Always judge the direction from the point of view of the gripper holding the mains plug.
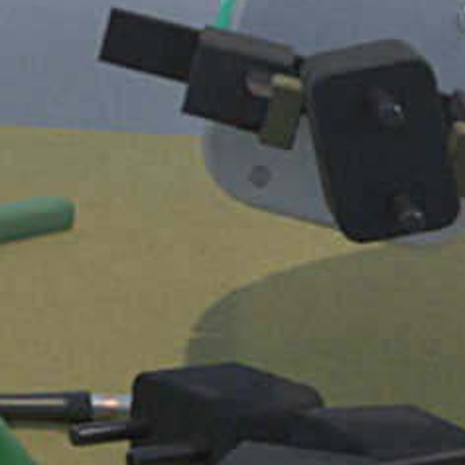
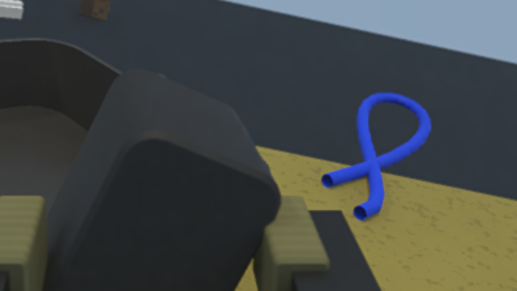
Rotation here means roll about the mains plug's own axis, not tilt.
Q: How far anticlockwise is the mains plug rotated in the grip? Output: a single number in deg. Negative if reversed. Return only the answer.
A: -26
